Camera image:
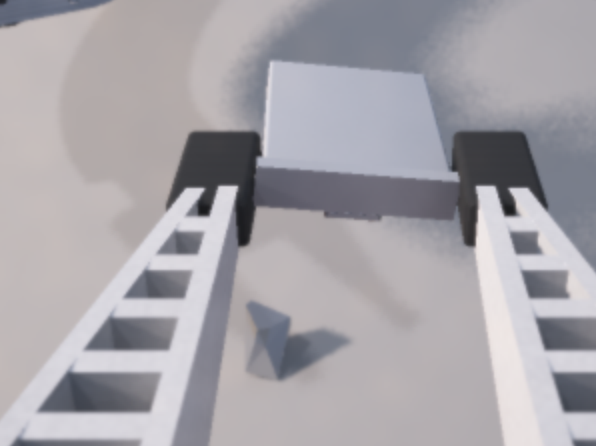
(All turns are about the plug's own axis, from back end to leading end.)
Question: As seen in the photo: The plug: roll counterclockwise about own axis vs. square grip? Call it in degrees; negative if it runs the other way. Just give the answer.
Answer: -8
